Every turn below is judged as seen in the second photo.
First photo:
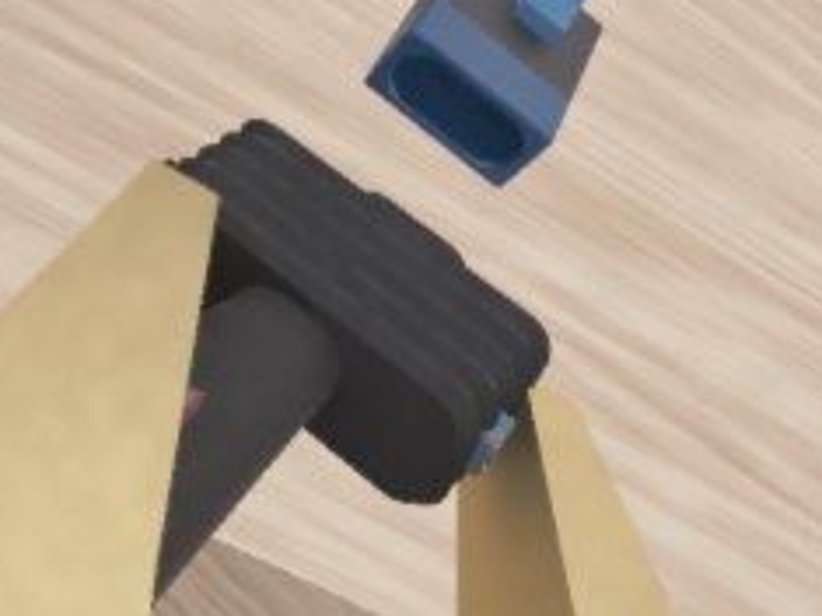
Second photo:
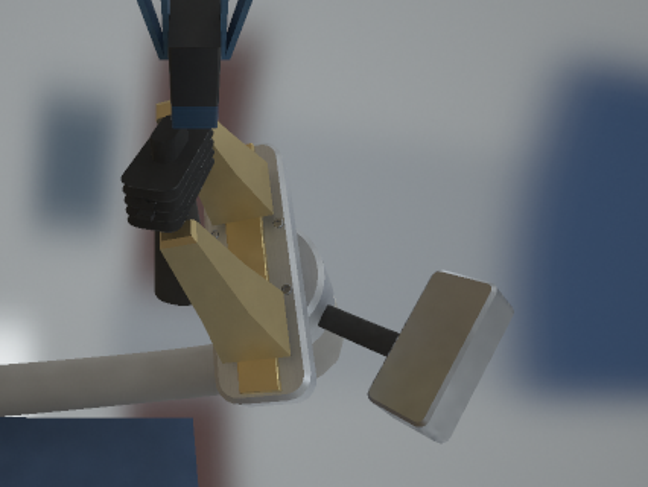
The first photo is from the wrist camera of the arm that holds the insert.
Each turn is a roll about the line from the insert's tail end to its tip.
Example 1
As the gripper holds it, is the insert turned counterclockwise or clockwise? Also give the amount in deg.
Clockwise, 19 degrees
